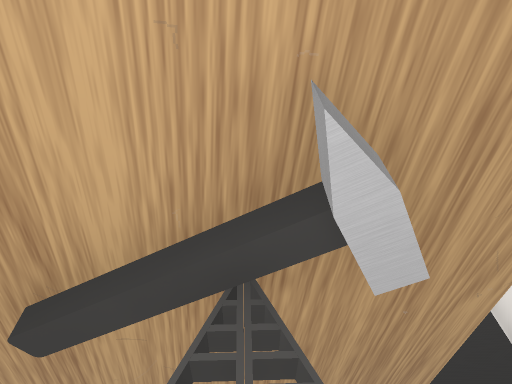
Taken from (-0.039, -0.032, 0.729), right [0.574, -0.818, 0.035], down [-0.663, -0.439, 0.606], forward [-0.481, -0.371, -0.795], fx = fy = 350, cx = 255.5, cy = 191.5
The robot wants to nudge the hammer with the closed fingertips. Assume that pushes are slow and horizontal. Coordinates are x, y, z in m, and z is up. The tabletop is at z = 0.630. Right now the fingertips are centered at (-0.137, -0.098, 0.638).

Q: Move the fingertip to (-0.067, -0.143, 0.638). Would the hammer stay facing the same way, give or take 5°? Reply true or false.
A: false

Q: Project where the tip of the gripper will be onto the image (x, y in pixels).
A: (454, 225)

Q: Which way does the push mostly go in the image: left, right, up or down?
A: right

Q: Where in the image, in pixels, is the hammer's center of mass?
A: (342, 220)

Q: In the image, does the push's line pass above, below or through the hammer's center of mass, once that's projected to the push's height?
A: Below it
